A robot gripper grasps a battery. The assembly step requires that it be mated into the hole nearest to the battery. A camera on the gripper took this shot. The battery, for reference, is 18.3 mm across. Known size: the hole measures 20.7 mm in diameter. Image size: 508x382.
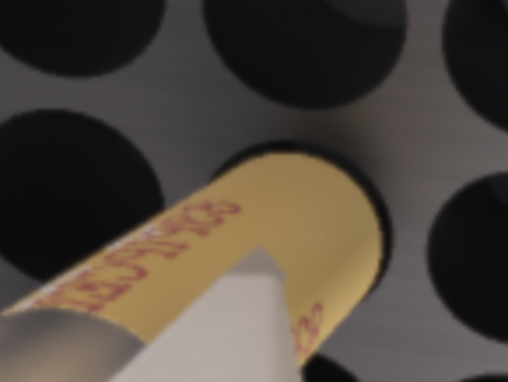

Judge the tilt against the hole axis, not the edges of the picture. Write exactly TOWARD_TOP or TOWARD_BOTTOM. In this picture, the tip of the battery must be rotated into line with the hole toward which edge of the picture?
TOWARD_TOP
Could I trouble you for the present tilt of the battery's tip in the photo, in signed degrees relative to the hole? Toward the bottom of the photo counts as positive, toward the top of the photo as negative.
+8°
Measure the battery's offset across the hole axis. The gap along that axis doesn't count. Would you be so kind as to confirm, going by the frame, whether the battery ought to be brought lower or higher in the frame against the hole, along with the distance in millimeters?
Lower, 1 mm
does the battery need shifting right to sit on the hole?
no
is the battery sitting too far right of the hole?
yes
